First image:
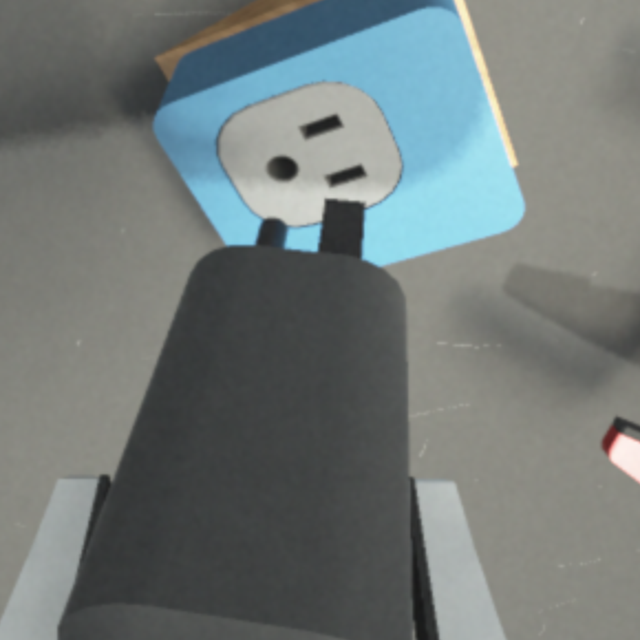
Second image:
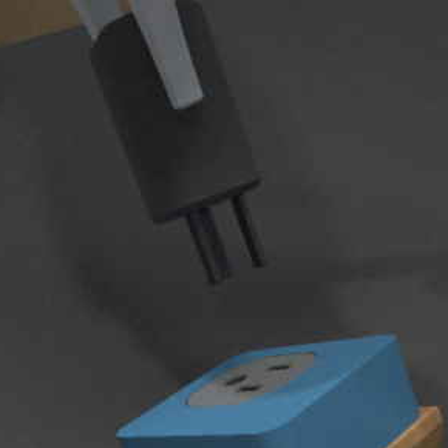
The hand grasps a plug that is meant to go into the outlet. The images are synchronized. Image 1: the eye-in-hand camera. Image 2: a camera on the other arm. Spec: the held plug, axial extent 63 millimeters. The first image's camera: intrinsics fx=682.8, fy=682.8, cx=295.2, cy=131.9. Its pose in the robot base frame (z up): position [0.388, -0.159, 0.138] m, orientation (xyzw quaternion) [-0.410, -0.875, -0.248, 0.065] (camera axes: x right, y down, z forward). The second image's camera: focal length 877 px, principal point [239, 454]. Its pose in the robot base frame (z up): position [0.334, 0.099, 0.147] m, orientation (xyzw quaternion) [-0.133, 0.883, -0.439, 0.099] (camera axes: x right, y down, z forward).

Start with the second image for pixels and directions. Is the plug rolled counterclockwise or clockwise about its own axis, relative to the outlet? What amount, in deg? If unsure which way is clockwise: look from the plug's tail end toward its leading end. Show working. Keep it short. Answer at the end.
Across its leading end, its midline runs from [208, 286] to [257, 267]
Matched to the outlet, that would run from [214, 285] to [251, 268]
So it's rolled about 26° clockwise
So: clockwise, 26 degrees
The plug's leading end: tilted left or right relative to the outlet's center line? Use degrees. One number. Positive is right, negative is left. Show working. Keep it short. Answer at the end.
Leading end at [233, 276]
30 mm back along its center line: [191, 161]
If it were straight, that would be at [189, 162]
The difference has a component of 2.1 px right
At about 4.06 px/mm, that's 2.1 / 4.06 = 0.5 mm
Its tail end leans asin(0.5 / 30) = 1° that way, so its leading end points left
So: -1
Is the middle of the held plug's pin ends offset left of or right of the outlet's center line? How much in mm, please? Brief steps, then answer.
Leading end at [233, 276], outlet at [250, 379]
Gap along the axis ≈ 26.9 mm
Pushed straight in, it lands at [269, 371]
Its miss has a component of 20.3 px right
Scale that way ≈ 3.75 px/mm
Offset = 20.3 / 3.75 = 5.4 mm
So: right, 5.4 mm
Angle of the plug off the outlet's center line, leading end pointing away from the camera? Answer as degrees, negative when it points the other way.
-5
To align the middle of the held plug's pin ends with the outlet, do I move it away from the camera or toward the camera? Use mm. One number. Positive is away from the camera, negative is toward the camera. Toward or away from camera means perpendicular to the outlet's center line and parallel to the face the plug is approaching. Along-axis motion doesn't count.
-0.8
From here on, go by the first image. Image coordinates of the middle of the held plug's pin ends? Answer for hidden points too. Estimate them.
[310, 230]
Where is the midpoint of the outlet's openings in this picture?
[309, 160]
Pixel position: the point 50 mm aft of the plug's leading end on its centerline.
[256, 553]
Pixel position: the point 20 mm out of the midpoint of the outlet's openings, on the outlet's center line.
[305, 227]
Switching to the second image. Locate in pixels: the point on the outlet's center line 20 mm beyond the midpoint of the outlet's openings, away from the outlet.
[223, 309]
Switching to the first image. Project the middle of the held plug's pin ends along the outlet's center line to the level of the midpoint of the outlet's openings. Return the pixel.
[314, 137]
